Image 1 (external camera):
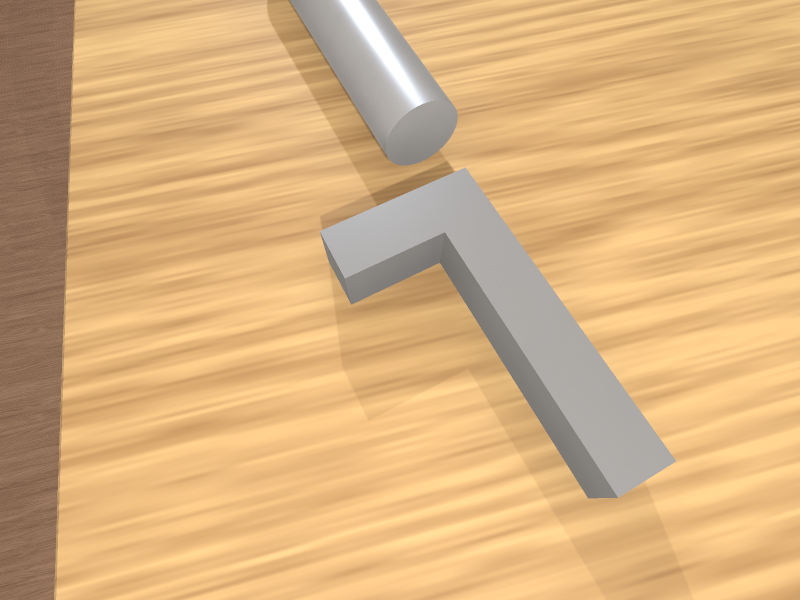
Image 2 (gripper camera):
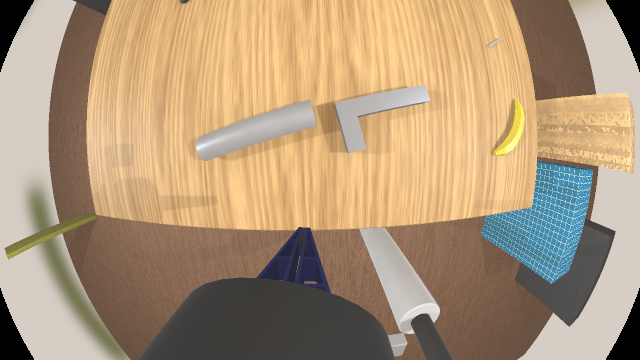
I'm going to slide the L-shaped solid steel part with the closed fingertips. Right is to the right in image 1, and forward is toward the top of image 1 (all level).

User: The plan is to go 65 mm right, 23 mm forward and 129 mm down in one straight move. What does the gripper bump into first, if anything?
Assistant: Nothing
